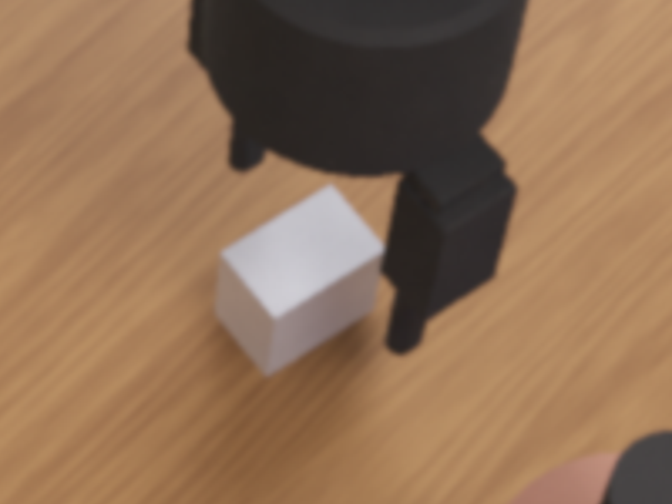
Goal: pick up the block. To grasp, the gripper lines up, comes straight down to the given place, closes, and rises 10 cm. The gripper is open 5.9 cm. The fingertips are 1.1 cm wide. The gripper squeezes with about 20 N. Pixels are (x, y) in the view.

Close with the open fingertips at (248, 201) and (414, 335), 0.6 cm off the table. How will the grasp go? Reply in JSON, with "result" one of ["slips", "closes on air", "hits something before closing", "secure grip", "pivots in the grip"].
{"result": "secure grip"}
